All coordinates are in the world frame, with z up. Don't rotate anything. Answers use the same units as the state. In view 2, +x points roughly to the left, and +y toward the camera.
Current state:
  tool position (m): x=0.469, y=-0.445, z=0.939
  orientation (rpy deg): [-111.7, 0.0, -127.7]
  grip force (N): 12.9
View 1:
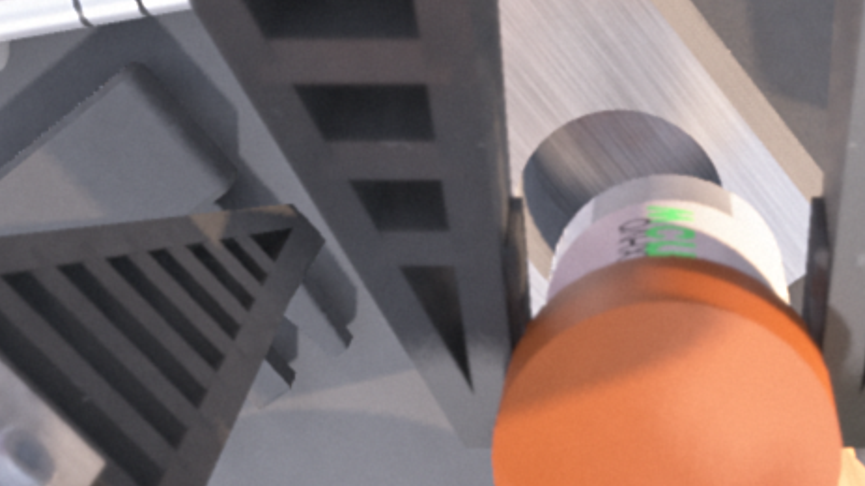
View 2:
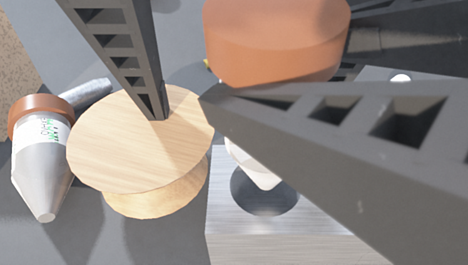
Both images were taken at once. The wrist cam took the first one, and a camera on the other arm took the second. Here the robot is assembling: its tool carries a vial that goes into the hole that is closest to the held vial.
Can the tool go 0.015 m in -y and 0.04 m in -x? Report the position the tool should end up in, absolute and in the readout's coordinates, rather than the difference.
x=0.429, y=-0.460, z=0.939
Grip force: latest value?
12.9 N
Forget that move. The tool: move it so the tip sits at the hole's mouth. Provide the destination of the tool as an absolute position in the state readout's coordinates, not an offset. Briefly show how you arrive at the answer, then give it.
Now at x=0.469, y=-0.445, z=0.939
Move by x=0.000, y=-0.007, z=-0.011
x: 0.469 + 0.000 = 0.469
y: -0.445 - 0.007 = -0.452
z: 0.939 - 0.011 = 0.928
=> x=0.469, y=-0.452, z=0.928
